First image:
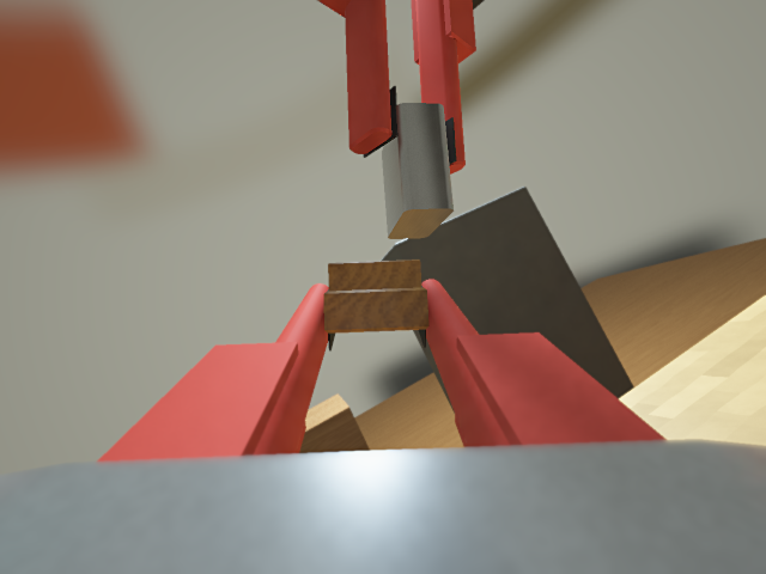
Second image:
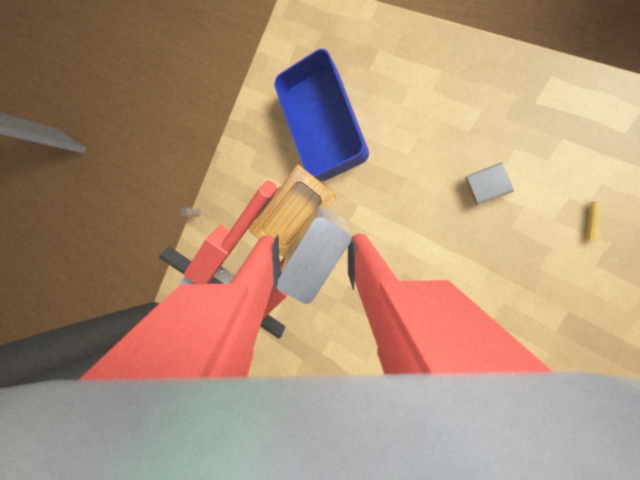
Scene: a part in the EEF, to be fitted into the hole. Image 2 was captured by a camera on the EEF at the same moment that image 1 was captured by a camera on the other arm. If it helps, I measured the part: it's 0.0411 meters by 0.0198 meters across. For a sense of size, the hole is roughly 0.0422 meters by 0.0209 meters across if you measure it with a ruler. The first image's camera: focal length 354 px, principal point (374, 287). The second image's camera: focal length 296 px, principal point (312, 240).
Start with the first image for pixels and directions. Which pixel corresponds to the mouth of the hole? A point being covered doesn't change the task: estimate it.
(374, 273)
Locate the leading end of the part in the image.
(417, 225)
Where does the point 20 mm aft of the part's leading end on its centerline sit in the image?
(413, 181)
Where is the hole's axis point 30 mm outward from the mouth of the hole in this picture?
(371, 204)
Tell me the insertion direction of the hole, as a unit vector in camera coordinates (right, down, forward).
[0.04, 0.99, -0.13]
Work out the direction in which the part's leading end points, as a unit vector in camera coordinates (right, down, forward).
[0.07, 0.99, -0.12]
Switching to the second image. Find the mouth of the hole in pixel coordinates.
(291, 215)
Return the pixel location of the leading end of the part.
(314, 240)
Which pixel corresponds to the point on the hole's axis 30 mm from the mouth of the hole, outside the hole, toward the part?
(287, 225)
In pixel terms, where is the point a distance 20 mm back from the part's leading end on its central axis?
(313, 249)
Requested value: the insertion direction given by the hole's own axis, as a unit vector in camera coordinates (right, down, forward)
[-0.01, -0.26, 0.97]
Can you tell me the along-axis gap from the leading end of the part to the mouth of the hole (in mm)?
20.0
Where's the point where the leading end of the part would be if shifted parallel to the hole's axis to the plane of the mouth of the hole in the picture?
(313, 232)
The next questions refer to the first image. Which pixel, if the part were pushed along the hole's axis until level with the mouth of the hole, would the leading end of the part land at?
(419, 272)
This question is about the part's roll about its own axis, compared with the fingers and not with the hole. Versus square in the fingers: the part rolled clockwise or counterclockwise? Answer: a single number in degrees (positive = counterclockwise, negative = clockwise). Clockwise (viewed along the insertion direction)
-32
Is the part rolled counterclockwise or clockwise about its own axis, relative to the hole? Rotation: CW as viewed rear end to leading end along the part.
Counterclockwise
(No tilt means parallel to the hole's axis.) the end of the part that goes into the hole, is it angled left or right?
right
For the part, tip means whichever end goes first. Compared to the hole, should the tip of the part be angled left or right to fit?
Left.
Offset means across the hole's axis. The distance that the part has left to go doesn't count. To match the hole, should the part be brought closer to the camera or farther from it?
Closer
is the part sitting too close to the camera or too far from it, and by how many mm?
too far from the camera, 1.5 mm
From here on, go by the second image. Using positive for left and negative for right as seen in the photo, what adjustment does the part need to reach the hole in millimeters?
+15.0 mm
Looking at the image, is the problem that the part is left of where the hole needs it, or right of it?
It's right of it.
